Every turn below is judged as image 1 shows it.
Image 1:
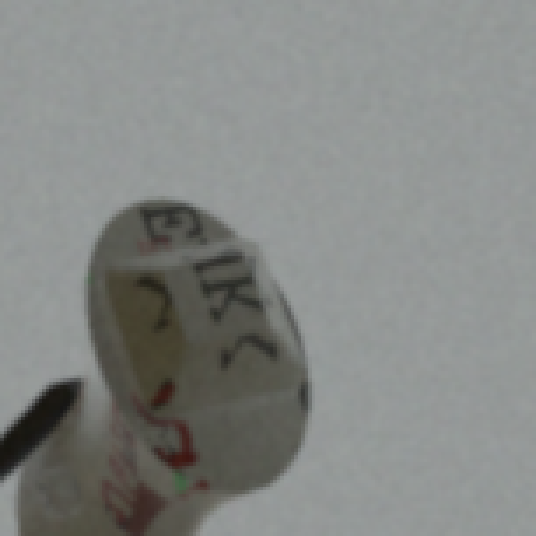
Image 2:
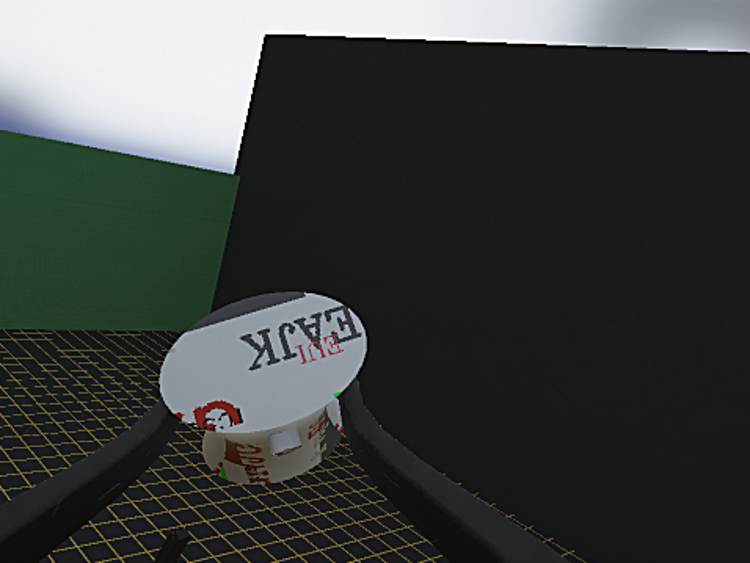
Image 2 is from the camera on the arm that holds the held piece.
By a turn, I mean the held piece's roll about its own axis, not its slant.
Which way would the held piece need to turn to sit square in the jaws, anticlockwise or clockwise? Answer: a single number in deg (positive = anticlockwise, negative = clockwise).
18
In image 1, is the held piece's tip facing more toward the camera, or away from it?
toward
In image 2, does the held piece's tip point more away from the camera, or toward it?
away
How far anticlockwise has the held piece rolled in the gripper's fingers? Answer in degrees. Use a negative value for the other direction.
-18
